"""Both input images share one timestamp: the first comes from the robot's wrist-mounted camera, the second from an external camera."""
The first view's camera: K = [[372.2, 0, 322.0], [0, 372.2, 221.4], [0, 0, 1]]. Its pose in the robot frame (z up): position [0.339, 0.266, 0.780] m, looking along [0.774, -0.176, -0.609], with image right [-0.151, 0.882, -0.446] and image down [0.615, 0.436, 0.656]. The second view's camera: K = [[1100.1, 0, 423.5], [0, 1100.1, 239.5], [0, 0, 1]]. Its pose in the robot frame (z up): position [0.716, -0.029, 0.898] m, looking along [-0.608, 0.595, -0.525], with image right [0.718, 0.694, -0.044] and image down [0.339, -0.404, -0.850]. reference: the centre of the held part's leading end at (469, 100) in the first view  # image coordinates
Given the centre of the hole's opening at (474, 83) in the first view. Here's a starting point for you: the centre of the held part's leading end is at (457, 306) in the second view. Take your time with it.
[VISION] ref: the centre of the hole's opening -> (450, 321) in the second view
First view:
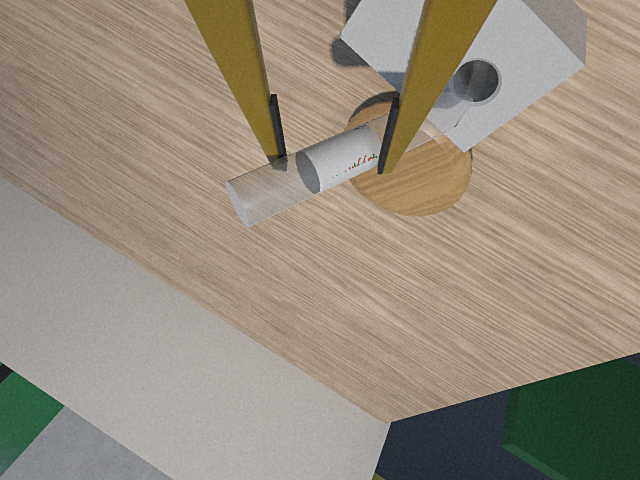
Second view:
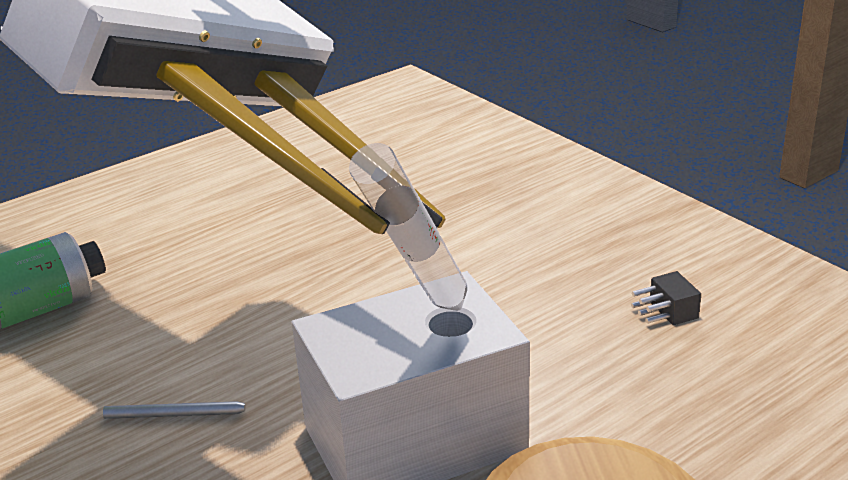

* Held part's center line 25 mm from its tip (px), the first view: (430, 117)
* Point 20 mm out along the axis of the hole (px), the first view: (465, 102)
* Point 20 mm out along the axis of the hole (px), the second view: (449, 285)
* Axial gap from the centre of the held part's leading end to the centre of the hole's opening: 9.5 mm
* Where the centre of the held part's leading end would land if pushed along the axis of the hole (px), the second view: (458, 323)
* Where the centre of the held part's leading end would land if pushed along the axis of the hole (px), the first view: (473, 91)

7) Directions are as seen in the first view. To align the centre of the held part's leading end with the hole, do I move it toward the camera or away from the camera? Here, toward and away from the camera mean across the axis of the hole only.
Toward

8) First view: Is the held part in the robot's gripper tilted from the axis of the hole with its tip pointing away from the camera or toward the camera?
Toward

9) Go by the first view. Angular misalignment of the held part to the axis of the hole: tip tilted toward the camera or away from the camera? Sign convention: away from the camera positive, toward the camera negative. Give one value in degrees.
-6.4

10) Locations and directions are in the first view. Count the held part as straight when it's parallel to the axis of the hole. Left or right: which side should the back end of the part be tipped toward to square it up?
Right

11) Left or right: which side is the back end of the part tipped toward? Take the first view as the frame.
Left

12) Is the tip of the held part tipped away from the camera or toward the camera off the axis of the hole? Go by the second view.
Away

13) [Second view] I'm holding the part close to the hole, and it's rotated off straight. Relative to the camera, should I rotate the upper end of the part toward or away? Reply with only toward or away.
away
